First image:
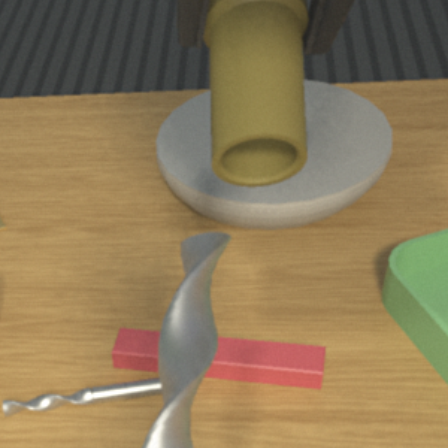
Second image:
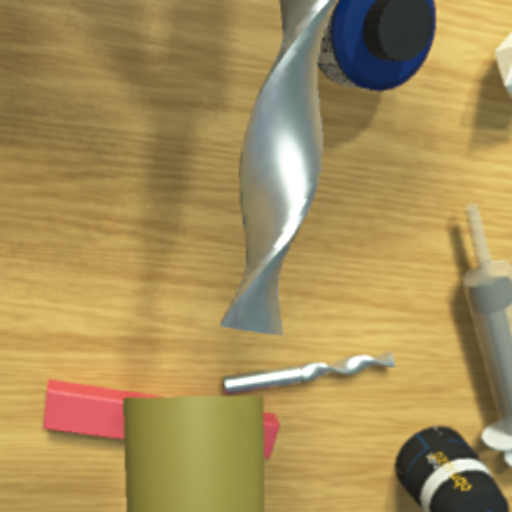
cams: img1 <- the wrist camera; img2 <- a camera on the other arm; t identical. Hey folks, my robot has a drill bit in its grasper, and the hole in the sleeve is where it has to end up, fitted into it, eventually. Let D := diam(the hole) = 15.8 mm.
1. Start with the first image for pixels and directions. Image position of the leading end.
[205, 241]

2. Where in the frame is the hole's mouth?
[258, 162]

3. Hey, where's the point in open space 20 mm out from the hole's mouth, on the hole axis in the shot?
[261, 248]

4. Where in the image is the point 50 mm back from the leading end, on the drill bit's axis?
[172, 439]

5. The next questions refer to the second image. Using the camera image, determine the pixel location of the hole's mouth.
[193, 397]

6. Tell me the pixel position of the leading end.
[252, 330]

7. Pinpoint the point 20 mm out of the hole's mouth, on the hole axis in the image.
[191, 254]

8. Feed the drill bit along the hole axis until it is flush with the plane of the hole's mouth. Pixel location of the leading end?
[252, 398]

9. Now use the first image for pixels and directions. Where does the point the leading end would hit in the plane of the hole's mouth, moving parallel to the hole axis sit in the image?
[204, 197]

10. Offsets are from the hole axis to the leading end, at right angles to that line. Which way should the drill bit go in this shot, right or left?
It should go right.

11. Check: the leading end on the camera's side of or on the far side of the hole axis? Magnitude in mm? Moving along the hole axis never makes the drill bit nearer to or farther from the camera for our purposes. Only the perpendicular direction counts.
far side, 13.1 mm

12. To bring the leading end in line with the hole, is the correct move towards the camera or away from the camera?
towards

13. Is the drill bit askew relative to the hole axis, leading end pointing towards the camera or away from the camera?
away

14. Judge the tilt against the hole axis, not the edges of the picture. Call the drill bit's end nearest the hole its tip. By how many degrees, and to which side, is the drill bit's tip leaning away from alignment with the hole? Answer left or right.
8 degrees, right

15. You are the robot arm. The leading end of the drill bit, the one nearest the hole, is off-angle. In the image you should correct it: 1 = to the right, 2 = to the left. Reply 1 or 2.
2

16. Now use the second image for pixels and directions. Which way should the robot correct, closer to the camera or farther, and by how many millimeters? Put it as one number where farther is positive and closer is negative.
-15.3 mm

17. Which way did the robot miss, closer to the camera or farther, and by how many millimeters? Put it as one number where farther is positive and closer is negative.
+15.3 mm

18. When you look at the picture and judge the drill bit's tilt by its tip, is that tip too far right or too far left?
The tip is too far left.

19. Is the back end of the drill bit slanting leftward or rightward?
It slants rightward.

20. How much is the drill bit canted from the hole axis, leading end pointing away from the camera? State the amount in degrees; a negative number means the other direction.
10

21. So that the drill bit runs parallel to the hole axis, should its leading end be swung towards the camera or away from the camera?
towards
